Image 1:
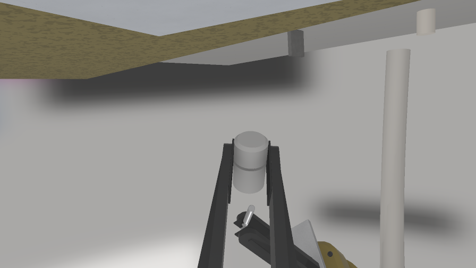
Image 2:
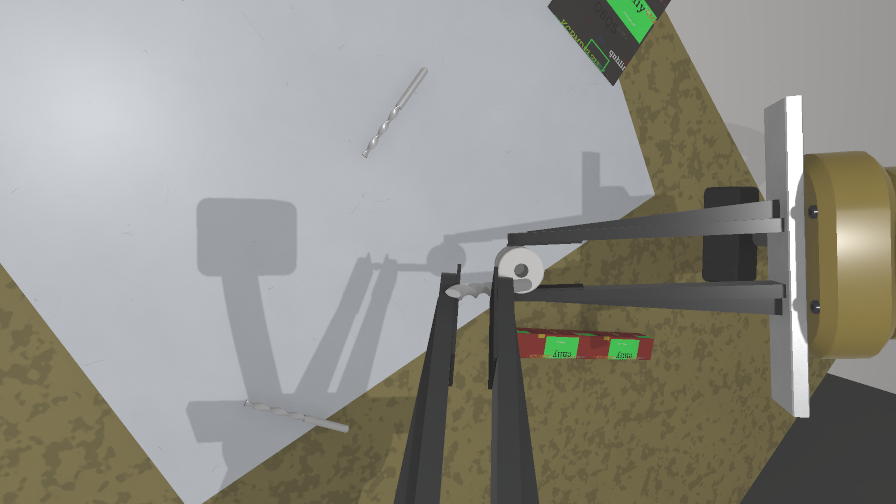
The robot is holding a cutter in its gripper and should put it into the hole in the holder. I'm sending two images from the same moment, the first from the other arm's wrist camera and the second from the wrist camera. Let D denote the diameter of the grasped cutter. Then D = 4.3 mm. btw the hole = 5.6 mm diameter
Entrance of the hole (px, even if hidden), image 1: [248, 182]
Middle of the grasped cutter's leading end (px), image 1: [251, 208]
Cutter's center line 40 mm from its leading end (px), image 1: [244, 225]
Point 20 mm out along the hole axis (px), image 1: [246, 206]
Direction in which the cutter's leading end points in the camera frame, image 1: [0.09, -0.53, -0.84]
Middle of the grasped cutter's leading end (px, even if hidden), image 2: [526, 284]
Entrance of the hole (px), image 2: [521, 270]
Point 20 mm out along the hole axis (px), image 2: [526, 275]
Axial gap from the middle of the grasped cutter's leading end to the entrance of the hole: 21.4 mm
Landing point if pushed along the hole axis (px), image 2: [520, 278]
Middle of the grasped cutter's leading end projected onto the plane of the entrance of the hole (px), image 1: [253, 182]
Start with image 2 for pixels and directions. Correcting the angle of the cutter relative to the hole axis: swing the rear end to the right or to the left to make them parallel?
Right
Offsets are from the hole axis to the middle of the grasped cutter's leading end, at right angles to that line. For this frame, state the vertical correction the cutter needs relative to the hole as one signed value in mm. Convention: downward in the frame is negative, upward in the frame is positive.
+3.1 mm
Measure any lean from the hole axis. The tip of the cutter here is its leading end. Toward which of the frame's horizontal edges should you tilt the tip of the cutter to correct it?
Toward the top edge
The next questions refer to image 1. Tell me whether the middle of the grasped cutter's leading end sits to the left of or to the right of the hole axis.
Right
